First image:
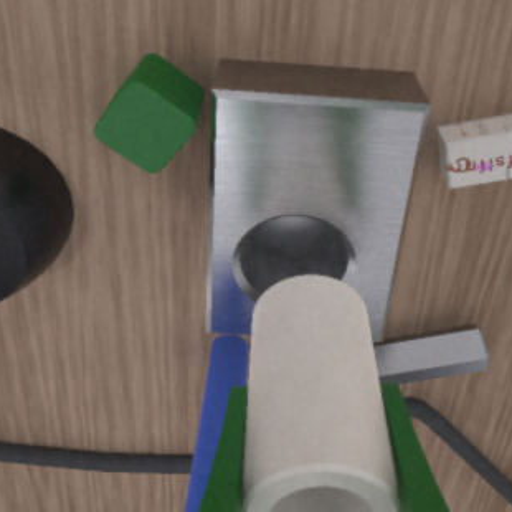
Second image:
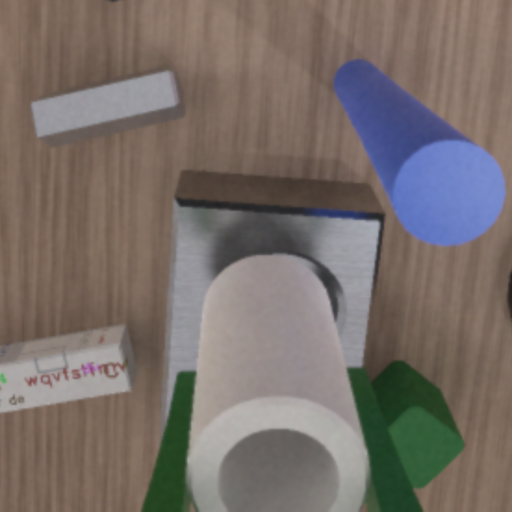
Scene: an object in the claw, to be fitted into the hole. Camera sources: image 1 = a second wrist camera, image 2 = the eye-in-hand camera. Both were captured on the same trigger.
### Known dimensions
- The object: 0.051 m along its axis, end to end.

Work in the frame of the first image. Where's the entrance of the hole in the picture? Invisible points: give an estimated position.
[294, 265]

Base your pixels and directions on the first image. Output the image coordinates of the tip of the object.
[309, 319]

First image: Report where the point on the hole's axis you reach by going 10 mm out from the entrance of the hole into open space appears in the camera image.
[294, 290]

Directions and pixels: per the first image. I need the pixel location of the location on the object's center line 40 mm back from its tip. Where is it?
[318, 463]

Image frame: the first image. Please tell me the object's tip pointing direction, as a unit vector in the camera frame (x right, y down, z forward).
[0.00, -0.44, 0.90]

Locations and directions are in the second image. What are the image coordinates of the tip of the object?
[266, 313]

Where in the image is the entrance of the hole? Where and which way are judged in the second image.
[280, 312]

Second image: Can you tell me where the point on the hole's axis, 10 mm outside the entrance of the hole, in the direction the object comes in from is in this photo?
[282, 334]

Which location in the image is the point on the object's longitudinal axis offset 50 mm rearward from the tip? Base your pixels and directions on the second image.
[278, 477]

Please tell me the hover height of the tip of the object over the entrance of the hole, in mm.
13.0 mm

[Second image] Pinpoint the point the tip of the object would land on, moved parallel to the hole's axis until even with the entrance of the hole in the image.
[264, 286]

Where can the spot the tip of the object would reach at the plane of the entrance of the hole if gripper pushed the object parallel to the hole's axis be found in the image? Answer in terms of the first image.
[308, 286]

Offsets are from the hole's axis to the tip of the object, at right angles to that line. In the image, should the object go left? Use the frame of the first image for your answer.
Yes

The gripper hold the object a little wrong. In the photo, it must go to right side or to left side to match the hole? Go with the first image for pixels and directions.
Left side

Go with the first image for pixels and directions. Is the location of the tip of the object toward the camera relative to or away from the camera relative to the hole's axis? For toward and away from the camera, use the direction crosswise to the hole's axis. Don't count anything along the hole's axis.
away

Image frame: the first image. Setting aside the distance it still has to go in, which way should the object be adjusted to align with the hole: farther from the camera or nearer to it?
Nearer

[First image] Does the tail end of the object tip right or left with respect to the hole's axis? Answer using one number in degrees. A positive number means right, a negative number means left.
0
